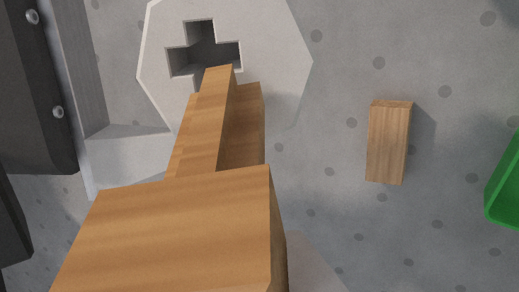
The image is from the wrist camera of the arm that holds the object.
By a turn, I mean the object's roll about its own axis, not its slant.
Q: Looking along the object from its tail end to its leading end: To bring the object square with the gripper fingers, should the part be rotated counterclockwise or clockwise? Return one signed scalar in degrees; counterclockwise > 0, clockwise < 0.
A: -6
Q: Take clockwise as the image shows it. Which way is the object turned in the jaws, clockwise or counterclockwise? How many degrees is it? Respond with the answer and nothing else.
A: 6° counterclockwise
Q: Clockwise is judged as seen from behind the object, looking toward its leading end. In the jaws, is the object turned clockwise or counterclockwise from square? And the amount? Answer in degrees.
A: 6° counterclockwise
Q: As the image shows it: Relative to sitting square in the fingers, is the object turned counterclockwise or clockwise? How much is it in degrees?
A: 6° counterclockwise
